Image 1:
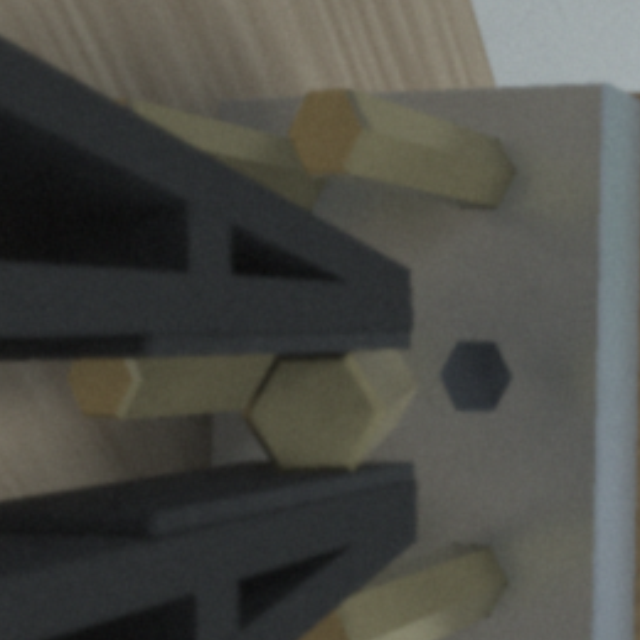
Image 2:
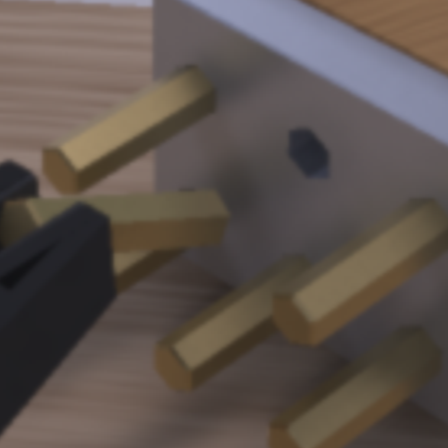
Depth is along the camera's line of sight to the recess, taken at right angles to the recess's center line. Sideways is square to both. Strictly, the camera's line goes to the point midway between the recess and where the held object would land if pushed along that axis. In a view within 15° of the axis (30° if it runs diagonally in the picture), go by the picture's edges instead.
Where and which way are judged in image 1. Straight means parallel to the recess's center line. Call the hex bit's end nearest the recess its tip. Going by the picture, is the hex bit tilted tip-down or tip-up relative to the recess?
tip-up
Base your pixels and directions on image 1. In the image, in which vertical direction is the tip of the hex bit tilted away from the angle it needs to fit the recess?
Up
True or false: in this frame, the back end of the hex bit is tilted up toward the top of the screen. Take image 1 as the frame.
False
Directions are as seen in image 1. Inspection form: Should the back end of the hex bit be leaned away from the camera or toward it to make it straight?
The back end should be leaned 28° away from the camera.
